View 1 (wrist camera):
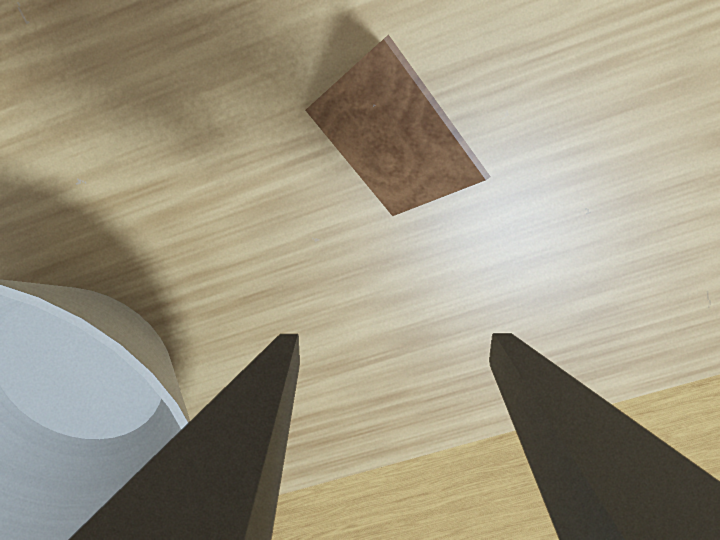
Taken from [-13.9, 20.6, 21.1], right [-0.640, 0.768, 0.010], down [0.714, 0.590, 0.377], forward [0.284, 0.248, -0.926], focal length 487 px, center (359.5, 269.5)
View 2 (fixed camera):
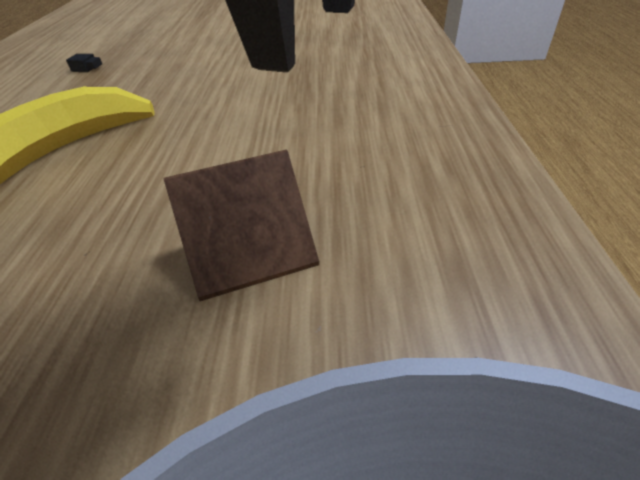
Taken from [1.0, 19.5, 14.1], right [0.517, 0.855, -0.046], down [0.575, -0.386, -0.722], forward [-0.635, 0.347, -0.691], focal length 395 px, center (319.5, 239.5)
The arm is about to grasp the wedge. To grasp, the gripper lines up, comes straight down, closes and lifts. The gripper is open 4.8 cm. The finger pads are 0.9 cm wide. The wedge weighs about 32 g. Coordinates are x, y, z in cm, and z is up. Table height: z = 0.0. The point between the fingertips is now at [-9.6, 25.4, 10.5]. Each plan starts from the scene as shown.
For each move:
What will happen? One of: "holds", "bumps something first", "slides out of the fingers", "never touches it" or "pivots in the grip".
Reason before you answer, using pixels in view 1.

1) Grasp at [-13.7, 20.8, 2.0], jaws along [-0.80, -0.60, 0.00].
Open fingertips: [353, 146] and [359, 4]
Their height above the table: 2.0 cm
Way in: clear.
The fingers overlap it by 1.7 cm from their tips.
They meet a corner or a slope.
That's too steep for friction to hold.
Answer: slides out of the fingers

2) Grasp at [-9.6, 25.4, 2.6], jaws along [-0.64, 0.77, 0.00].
Open fingertips: [320, 244] and [439, 244]
Their height above the table: 2.6 cm
Way in: clear.
Between the pads: nothing. They close 1.6 cm to the side of it.
Answer: never touches it
